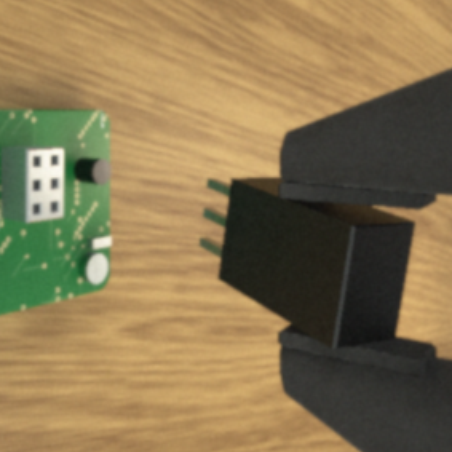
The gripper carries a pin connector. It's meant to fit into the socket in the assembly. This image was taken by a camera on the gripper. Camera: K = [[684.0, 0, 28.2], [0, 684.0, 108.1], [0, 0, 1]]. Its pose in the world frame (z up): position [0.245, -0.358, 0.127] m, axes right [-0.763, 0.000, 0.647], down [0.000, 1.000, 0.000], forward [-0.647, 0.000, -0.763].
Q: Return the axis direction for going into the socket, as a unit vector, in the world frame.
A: [0.00, 0.00, -1.00]
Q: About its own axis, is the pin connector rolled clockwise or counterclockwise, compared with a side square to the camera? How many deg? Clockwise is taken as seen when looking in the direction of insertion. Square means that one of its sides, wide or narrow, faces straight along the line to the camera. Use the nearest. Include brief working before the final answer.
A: Across its tip, its midline runs from [214, 244] to [223, 177]
Square to the camera, that would run from [204, 243] to [233, 180]
So it's rolled about 22° counterclockwise
Answer: 22° counterclockwise
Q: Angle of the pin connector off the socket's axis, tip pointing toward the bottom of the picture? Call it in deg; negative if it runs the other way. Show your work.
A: Tip at [219, 211]
30 mm back along its center line: [368, 281]
If it were straight, that would be at [409, 237]
The difference has a component of 48.5 px toward the bottom of the picture
At about 7.66 px/mm, that's 48.5 / 7.66 = 6.3 mm
Its rear end leans asin(6.3 / 30) = 12° that way, so its tip points toward the top of the picture
Answer: -12
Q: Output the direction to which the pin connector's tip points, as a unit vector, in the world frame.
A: [-0.29, -0.16, -0.94]
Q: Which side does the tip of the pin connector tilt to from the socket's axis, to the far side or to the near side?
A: Far side
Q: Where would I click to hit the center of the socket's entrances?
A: [46, 184]
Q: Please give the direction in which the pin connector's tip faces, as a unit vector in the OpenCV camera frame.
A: [-0.39, -0.16, 0.91]
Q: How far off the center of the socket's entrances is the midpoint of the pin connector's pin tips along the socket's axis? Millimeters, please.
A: 42.6 mm
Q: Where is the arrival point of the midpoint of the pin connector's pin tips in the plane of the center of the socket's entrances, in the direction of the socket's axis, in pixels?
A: [49, 188]
